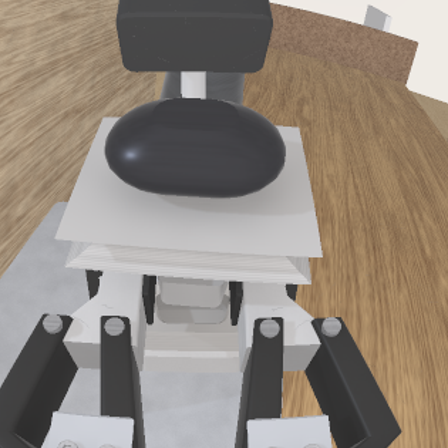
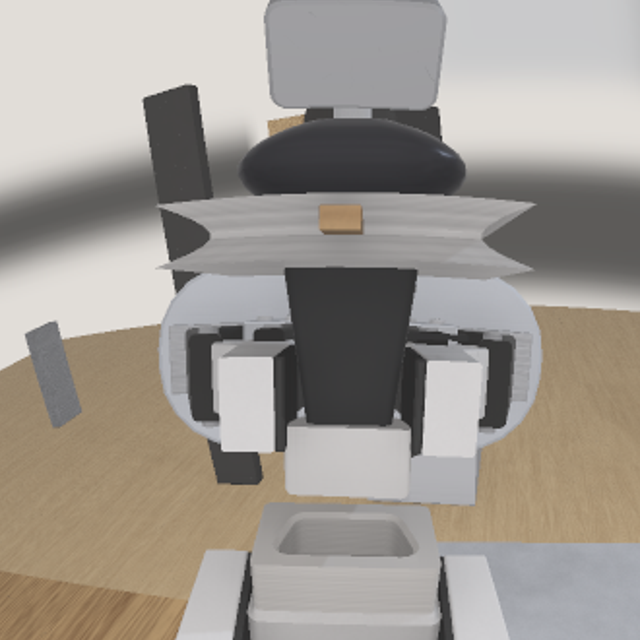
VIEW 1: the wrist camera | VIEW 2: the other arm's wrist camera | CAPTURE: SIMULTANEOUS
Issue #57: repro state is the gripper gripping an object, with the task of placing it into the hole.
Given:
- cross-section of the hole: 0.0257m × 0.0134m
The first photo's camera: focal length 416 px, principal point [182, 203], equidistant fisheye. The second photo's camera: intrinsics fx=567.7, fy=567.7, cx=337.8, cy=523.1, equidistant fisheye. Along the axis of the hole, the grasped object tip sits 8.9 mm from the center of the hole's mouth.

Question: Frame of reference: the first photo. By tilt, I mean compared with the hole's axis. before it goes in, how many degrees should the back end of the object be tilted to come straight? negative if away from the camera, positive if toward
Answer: -10°

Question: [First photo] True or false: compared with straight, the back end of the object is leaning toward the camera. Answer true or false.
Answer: true

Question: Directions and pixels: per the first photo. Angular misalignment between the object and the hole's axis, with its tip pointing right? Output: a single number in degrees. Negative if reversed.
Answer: 0

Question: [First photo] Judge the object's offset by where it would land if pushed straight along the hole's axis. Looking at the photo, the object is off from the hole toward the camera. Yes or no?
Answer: Yes

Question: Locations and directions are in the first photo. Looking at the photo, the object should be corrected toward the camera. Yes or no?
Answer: No

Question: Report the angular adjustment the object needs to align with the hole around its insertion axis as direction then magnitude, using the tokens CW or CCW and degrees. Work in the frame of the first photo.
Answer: CCW 4

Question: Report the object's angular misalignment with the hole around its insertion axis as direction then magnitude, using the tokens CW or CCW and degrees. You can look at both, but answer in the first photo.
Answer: CW 4

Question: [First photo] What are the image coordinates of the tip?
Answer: [191, 292]

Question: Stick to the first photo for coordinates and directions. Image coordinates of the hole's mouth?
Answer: [192, 306]

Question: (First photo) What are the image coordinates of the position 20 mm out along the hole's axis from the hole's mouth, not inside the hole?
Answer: [192, 263]

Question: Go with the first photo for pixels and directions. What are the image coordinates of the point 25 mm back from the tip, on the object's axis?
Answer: [193, 243]

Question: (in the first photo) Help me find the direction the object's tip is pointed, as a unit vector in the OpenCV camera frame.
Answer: [0.00, 0.70, 0.71]

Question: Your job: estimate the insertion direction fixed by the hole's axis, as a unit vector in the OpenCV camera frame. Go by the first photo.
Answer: [0.01, 0.81, 0.58]

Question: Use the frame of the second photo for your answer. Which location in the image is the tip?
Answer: [348, 488]

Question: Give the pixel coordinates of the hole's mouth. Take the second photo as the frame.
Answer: [346, 532]

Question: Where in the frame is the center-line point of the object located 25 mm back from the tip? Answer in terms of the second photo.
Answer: [350, 355]

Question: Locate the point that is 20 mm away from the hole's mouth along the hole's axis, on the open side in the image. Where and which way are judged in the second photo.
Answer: [348, 438]

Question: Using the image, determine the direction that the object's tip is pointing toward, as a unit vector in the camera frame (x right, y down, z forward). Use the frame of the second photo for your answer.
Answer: [-0.01, 0.92, 0.38]

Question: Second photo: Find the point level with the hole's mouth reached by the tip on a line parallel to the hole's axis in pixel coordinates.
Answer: [347, 527]

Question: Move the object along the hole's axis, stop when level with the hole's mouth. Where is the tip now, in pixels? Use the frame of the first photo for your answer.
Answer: [191, 310]

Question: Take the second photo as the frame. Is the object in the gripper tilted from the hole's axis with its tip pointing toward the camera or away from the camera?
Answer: toward

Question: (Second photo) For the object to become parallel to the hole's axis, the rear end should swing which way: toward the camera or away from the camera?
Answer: toward
